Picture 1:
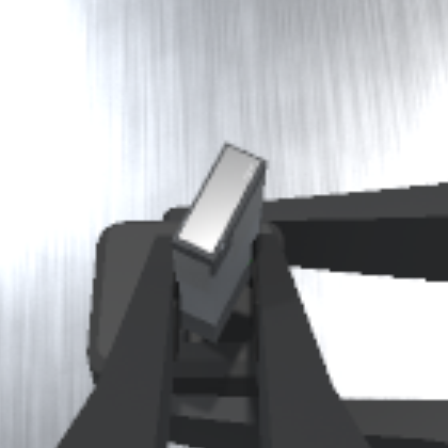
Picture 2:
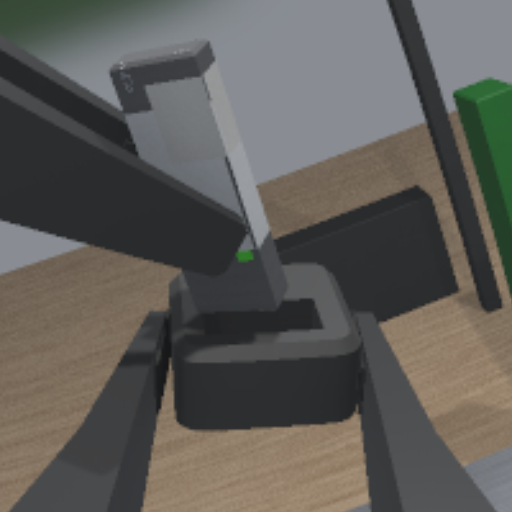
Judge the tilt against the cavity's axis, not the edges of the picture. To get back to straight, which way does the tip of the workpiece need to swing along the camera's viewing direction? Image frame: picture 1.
Toward the camera
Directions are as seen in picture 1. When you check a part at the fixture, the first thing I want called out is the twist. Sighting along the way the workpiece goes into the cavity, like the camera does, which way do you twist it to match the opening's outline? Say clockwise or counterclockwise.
counterclockwise
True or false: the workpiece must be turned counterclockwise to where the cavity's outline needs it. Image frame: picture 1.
True
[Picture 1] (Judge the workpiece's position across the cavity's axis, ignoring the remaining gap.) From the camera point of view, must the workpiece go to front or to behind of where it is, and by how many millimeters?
To behind, 3.8 mm
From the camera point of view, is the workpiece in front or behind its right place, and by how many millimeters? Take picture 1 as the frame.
In front, 3.8 mm
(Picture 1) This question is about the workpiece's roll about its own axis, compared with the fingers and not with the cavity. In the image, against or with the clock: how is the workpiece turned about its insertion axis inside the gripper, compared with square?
with the clock
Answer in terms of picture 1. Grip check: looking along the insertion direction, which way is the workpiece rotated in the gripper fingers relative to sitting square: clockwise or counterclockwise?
Clockwise
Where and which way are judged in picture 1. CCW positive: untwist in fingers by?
+26.7°
